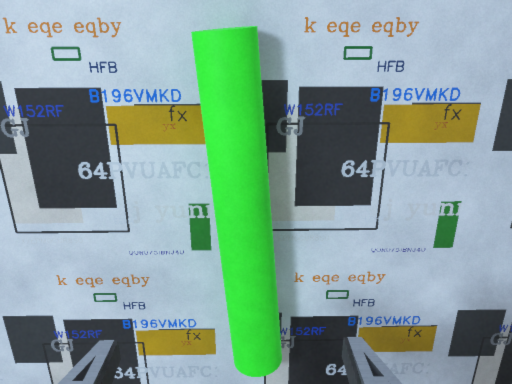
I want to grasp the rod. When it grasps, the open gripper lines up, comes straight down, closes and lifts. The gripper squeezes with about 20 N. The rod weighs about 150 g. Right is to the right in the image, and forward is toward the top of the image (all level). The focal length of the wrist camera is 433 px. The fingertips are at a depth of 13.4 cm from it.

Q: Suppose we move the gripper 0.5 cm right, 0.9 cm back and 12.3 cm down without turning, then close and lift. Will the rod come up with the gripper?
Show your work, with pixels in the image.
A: Open fingertips: [187, 210] and [306, 209]
Their height above the table: 1.3 cm
Way in: clear.
The fingers overlap it by 2.0 cm from their tips.
Width at the pads: 3.2 cm
Once gripped, the pads press on it head-on.
Weight: about 150 g
Center of mass: [243, 219], 0.5 cm horizontally from the middle of where it's gripped
The pads can hold that.
Answer: Yes
